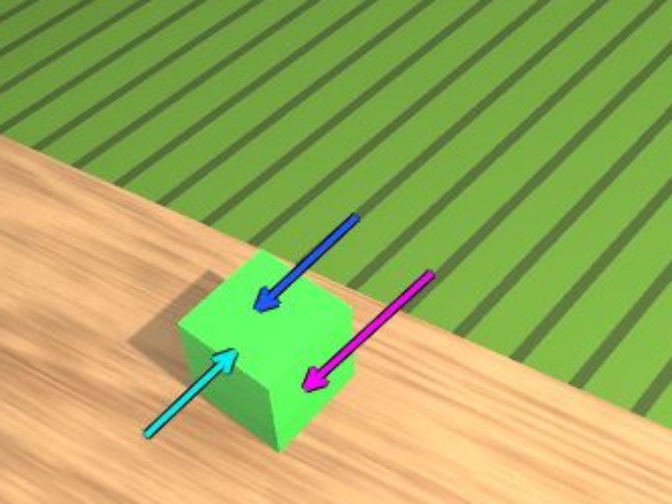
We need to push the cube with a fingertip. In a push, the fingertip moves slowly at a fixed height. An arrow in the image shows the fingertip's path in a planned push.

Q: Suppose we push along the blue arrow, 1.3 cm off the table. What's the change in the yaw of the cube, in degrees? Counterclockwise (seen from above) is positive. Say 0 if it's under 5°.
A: 31
